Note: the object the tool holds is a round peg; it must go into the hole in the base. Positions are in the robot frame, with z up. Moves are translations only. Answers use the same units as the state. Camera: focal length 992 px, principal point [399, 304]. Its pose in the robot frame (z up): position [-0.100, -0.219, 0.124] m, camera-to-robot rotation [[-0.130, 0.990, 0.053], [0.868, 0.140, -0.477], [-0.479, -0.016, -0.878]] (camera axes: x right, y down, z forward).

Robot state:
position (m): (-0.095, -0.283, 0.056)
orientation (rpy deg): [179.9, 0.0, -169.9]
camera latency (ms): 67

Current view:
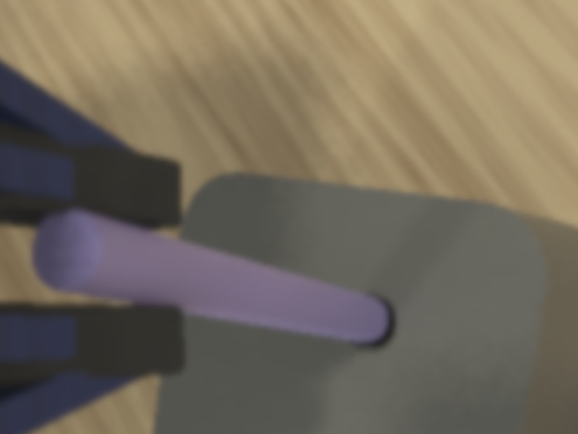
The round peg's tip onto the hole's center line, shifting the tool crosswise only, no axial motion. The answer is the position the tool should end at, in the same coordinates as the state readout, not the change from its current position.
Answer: (-0.095, -0.283, 0.056)
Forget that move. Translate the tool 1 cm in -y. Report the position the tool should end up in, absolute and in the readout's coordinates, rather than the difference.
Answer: (-0.095, -0.293, 0.056)
